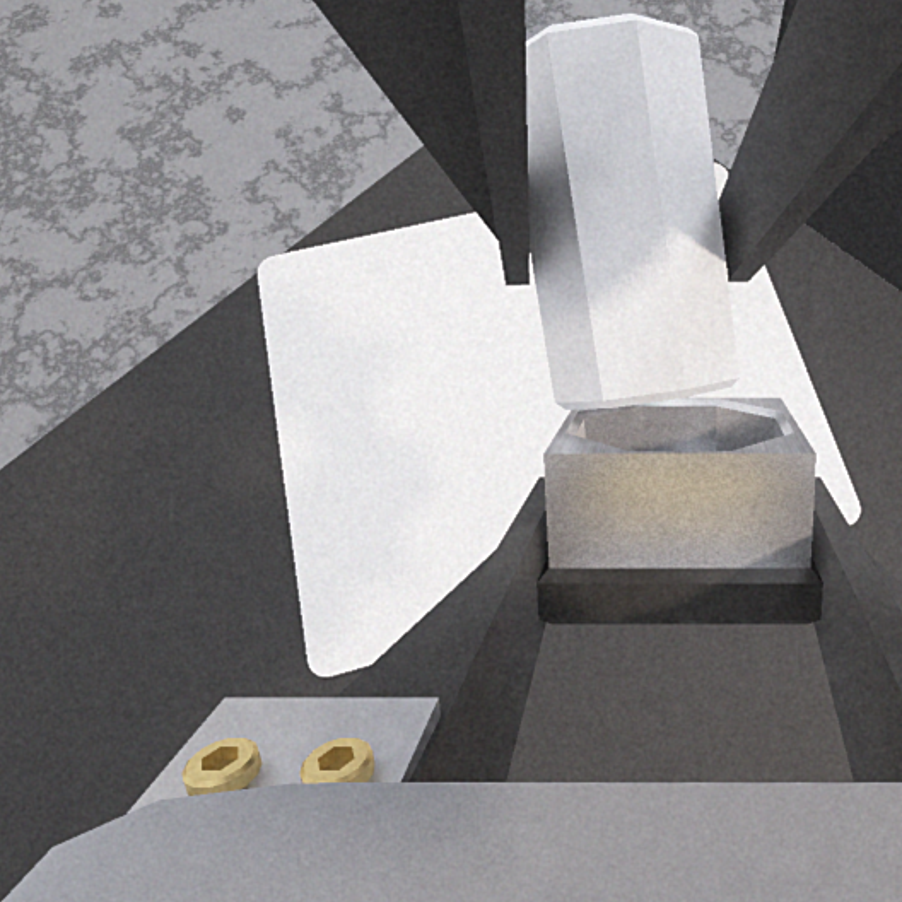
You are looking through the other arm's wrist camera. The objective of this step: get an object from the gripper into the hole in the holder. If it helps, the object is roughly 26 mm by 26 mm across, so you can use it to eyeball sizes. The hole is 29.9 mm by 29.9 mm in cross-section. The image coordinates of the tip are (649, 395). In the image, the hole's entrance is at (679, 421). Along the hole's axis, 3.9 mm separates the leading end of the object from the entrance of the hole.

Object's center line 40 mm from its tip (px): (608, 106)
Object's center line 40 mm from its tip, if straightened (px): (646, 94)
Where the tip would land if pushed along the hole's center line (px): (649, 421)
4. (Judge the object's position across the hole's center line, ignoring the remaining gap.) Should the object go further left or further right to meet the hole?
right
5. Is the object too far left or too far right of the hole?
left
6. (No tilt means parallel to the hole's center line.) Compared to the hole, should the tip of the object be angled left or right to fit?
Left.
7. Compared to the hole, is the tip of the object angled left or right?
Right.
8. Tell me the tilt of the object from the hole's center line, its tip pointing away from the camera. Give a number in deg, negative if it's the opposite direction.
-7
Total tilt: 10°
